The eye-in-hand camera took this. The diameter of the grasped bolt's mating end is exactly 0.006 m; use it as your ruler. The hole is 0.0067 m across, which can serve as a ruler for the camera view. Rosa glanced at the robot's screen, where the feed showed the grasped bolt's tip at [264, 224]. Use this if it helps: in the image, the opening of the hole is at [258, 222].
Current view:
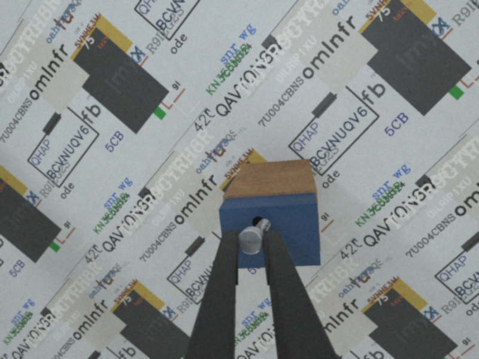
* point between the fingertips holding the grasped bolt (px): [250, 238]
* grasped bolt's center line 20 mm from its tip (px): [256, 234]
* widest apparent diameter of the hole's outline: 13 px
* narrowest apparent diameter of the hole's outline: 12 px
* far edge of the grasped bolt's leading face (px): [263, 229]
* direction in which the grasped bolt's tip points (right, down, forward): [0.26, -0.13, 0.96]
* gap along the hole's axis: 2.7 mm
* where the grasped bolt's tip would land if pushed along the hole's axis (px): [265, 222]
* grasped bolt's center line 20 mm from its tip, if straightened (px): [262, 237]
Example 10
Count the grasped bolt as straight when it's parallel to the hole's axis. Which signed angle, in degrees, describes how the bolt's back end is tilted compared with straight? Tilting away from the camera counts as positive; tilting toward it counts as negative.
-3°
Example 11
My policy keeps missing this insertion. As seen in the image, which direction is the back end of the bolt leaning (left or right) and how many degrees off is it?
Left, 8 degrees
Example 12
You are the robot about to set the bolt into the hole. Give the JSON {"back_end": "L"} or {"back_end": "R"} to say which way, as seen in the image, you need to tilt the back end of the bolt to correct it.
{"back_end": "R"}
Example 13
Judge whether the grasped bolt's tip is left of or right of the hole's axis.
right
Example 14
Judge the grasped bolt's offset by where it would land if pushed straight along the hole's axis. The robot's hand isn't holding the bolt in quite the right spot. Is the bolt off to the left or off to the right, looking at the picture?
It's off to the right.
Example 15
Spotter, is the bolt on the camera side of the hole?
Yes
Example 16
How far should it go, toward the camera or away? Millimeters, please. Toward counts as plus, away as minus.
-0.9 mm
